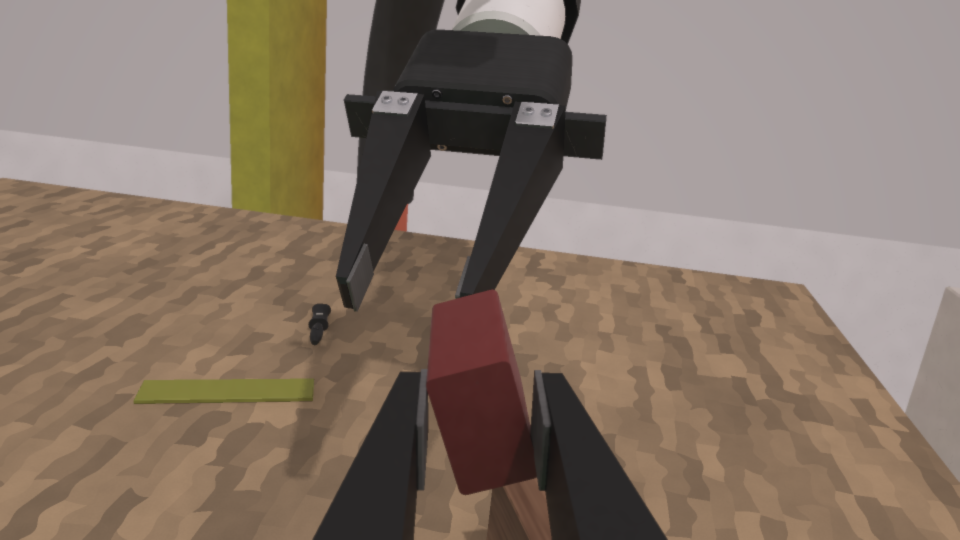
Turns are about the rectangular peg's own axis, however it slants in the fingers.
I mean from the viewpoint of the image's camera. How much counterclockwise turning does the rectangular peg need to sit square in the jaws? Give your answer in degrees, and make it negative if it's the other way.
-16
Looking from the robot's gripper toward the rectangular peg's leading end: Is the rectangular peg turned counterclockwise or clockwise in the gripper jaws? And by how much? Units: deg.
16 degrees counterclockwise
